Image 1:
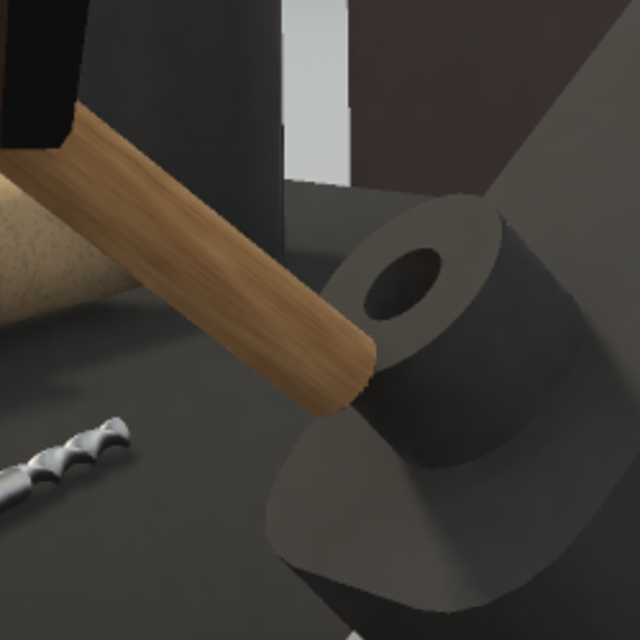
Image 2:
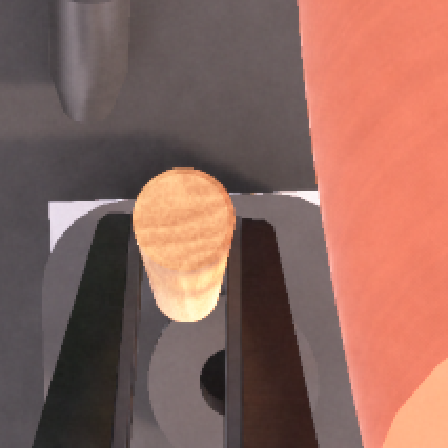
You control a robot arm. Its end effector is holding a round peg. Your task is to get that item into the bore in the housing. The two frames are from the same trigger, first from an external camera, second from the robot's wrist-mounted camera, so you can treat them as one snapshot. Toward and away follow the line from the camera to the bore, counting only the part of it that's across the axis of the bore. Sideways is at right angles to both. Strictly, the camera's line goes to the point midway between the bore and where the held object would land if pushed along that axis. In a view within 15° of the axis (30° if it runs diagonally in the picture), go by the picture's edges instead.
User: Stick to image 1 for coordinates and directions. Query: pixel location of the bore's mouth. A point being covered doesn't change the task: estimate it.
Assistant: (402, 284)

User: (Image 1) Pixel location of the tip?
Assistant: (344, 378)

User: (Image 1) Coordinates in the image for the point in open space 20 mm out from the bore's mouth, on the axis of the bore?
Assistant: (267, 134)

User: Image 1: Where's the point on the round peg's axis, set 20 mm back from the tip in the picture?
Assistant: (183, 251)

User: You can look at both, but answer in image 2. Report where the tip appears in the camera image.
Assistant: (186, 289)

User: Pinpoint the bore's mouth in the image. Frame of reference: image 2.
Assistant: (233, 382)

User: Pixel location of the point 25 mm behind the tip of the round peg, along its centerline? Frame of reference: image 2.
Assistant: (185, 270)

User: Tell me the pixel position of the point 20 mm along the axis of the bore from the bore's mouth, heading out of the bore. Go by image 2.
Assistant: (238, 401)

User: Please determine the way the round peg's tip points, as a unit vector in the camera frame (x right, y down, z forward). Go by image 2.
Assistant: [0.02, 0.32, 0.95]

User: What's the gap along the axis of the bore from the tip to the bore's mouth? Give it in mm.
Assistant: 2 mm

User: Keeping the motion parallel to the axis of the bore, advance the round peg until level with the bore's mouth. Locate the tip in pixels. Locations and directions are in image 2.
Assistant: (186, 288)

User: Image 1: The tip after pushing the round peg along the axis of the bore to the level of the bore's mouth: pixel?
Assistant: (359, 394)

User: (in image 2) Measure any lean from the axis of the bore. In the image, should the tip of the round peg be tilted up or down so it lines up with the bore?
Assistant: up

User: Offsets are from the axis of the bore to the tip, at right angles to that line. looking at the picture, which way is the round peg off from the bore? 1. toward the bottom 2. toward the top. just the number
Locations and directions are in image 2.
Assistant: 2

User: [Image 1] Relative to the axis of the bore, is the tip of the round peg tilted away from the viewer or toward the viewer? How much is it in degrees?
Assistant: 2° away

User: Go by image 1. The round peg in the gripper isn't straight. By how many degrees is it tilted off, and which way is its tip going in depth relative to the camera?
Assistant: 2°, tip away from the camera
